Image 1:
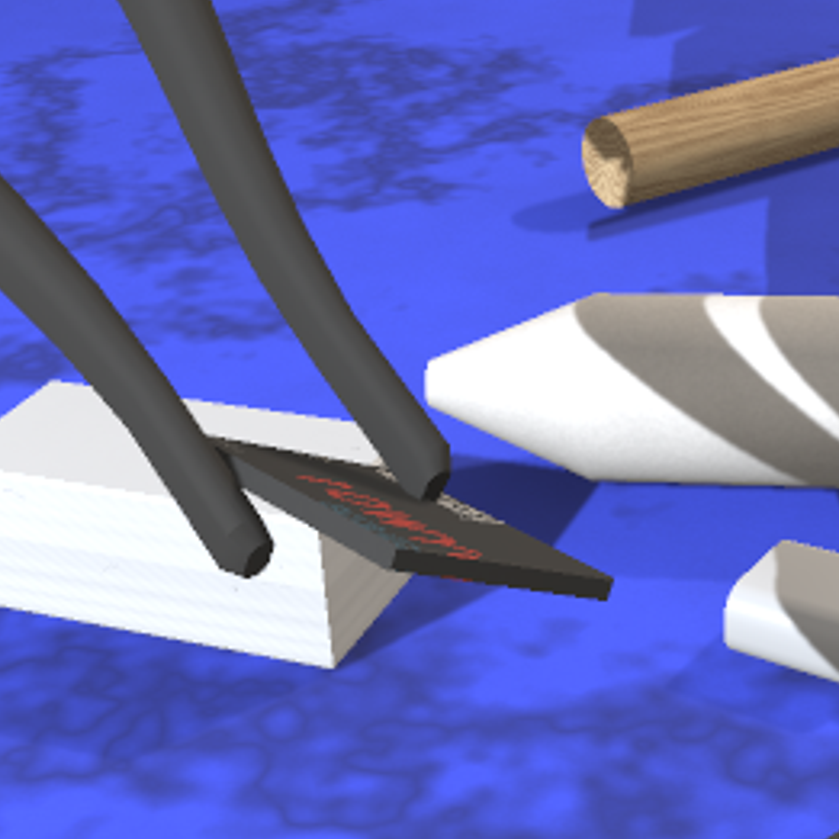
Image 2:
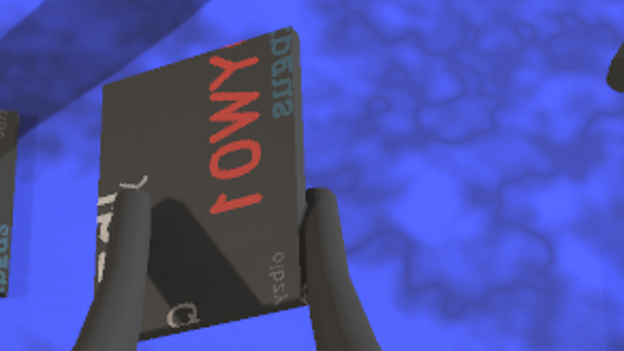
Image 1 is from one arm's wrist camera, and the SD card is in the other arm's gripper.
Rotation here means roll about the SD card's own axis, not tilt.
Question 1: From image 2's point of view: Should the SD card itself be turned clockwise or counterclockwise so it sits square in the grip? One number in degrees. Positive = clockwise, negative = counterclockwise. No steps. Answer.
28
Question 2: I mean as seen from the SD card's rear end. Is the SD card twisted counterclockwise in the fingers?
yes
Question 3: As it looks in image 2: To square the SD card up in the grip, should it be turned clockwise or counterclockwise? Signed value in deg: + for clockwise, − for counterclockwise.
28
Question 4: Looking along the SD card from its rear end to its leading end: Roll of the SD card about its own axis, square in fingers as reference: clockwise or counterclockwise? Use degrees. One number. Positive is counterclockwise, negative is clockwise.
28
